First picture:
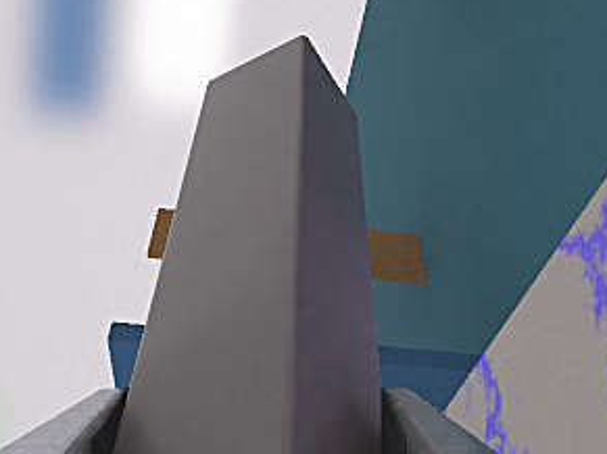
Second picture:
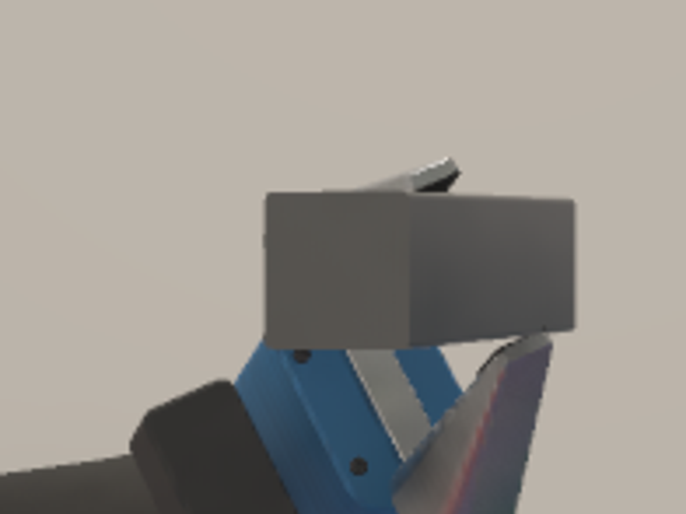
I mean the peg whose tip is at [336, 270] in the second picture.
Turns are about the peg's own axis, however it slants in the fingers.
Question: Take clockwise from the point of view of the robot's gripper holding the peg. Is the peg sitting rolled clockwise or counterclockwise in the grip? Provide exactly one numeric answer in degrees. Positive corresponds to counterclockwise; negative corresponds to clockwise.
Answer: 30.8
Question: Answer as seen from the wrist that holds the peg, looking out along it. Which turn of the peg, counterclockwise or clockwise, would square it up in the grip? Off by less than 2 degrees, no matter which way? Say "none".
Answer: Clockwise
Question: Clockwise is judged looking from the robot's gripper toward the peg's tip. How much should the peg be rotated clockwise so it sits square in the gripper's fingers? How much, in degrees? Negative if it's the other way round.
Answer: 30.8
